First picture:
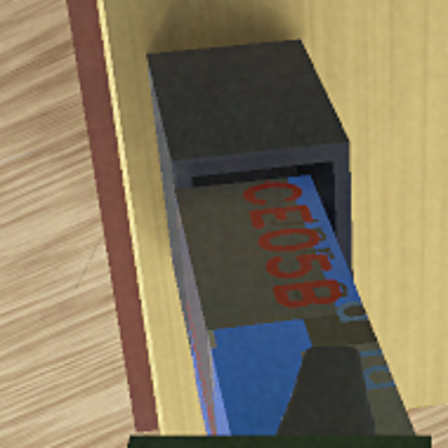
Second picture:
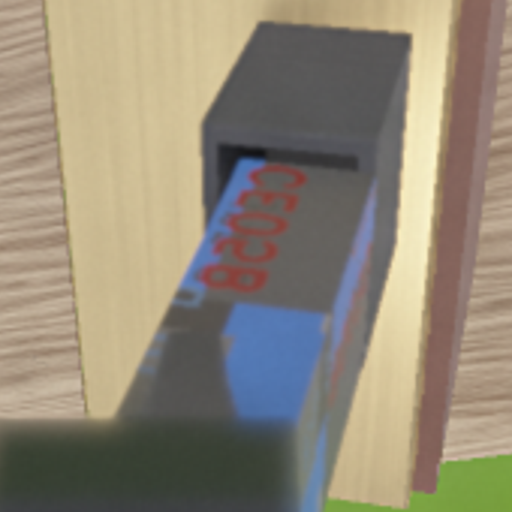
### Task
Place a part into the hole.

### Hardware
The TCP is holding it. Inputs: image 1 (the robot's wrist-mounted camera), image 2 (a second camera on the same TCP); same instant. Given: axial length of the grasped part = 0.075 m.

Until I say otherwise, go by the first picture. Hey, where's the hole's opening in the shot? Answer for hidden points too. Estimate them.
[270, 272]
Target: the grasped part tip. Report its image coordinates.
[250, 282]
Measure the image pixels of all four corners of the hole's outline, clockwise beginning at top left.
[191, 176], [333, 161], [340, 356], [213, 374]
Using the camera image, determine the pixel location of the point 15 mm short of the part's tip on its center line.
[269, 349]
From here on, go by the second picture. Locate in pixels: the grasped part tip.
[305, 267]
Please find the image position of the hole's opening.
[285, 254]
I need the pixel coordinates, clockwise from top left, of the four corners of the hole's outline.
[216, 142], [358, 156], [347, 355], [221, 339]
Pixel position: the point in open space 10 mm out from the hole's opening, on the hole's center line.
[268, 296]
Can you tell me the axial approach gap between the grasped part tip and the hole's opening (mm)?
2.2 mm
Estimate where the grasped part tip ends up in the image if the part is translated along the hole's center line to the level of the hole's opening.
[308, 258]
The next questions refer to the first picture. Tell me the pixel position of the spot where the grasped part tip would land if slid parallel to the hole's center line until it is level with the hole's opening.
[247, 273]
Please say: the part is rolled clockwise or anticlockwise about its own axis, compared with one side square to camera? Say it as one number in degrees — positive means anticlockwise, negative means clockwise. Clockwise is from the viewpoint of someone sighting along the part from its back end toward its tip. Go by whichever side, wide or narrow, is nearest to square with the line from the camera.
-10
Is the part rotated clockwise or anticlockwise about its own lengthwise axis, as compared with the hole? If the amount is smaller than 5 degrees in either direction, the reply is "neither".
neither
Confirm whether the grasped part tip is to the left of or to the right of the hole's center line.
Left
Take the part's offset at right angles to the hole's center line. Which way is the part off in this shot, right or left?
It's off to the left.
